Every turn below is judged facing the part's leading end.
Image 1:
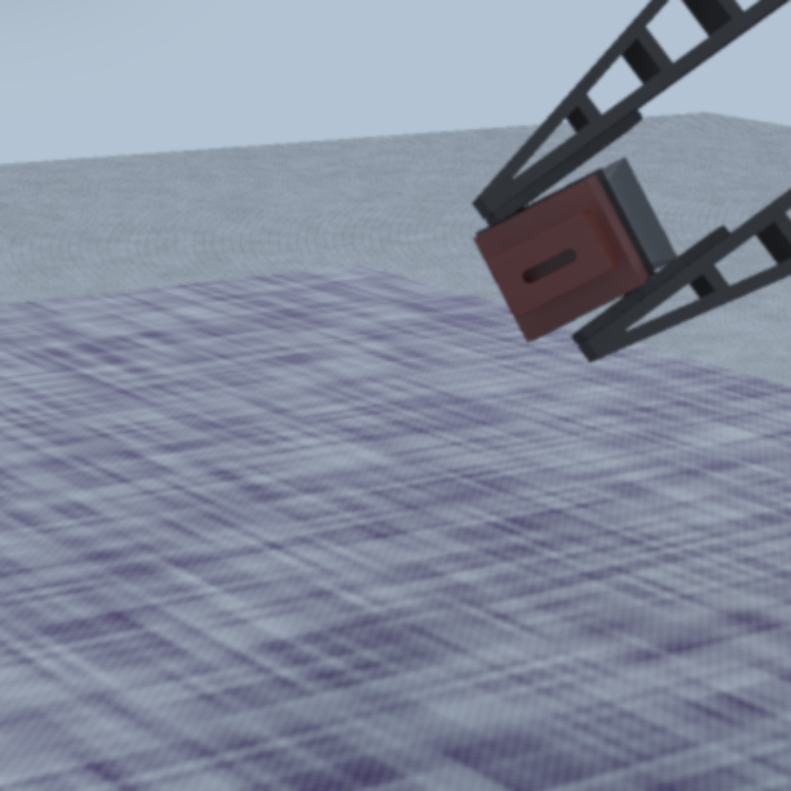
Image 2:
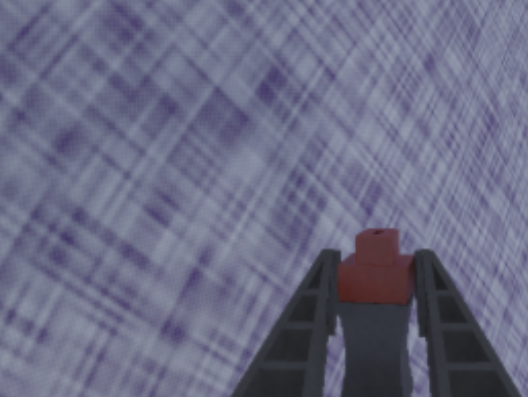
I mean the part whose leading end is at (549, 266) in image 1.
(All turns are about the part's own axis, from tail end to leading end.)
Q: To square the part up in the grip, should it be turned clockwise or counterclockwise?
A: Counterclockwise
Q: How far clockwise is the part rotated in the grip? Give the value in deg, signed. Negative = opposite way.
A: 9
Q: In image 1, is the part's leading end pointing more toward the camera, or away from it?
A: Toward
